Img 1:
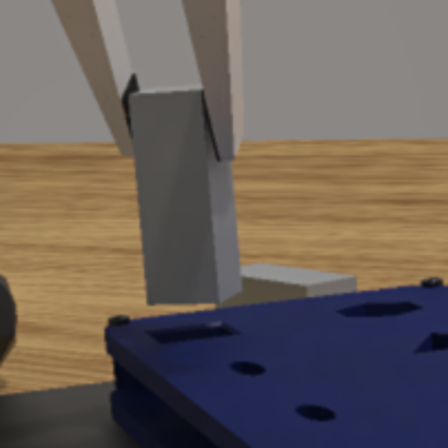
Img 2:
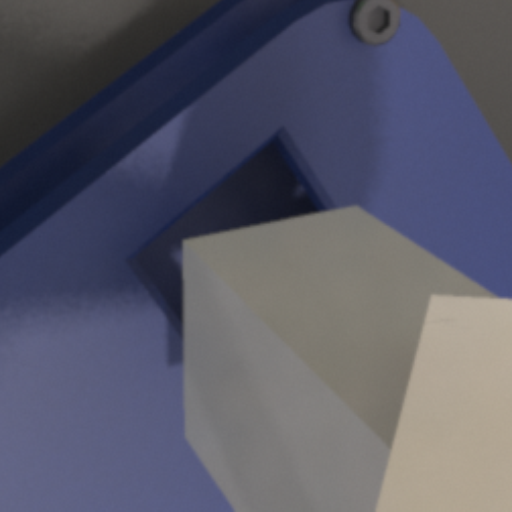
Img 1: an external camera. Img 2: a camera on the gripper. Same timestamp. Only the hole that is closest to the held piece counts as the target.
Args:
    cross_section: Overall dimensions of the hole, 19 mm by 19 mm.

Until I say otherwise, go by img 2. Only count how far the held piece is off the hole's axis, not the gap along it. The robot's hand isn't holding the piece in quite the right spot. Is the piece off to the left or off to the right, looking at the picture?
It's off to the left.
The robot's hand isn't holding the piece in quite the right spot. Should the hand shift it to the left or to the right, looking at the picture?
It should shift it to the right.
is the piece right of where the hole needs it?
no
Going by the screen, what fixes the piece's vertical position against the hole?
Bring it higher
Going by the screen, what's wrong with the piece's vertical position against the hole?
It's low
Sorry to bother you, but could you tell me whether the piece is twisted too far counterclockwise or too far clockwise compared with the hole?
Clockwise
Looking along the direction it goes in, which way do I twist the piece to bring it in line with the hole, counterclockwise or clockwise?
Twist it 32° counterclockwise.
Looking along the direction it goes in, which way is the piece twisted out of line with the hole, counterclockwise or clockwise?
It's twisted 32° clockwise out of line.
